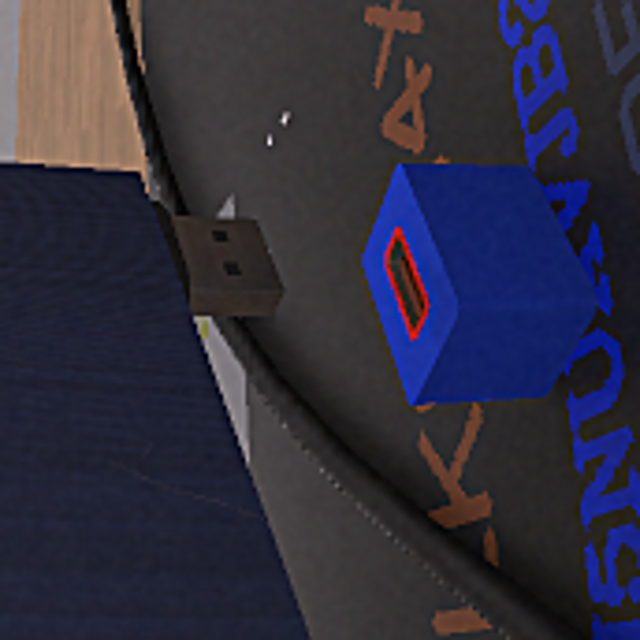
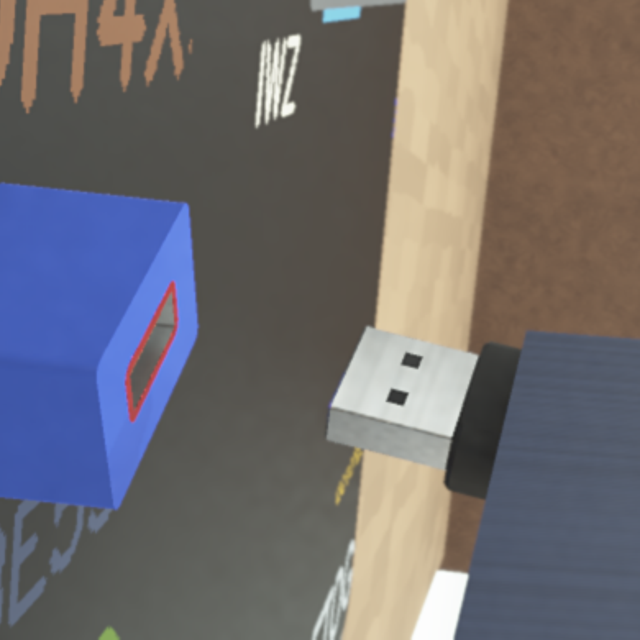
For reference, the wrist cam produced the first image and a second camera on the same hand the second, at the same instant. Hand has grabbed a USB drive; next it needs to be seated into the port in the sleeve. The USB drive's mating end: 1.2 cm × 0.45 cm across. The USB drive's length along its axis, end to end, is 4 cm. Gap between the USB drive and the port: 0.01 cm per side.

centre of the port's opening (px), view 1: (406, 282)
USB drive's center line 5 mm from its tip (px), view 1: (225, 266)
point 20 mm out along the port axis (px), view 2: (361, 371)
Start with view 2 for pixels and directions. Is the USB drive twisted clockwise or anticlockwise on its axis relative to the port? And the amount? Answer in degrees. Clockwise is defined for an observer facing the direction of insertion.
0°
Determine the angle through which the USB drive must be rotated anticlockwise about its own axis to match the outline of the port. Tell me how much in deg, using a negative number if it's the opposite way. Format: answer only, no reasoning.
0
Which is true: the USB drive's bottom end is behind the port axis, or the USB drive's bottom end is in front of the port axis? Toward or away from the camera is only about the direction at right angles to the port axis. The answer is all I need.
behind
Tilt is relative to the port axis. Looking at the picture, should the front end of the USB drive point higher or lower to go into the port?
lower
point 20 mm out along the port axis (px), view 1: (248, 283)
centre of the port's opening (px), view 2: (153, 349)
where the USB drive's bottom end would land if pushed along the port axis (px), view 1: (409, 266)
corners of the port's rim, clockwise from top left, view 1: (398, 233), (426, 306), (413, 332), (387, 260)
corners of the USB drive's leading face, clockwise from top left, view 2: (365, 324), (360, 357), (323, 440), (328, 406)
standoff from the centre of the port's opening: 18.3 mm
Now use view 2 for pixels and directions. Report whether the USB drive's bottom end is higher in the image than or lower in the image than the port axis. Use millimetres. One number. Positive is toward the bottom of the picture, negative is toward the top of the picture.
1.0
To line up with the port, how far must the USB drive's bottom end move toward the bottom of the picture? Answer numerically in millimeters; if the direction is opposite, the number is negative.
-1.0
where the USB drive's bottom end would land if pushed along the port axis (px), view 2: (157, 360)
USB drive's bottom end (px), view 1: (265, 266)
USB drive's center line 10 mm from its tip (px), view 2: (444, 406)
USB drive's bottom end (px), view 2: (345, 380)
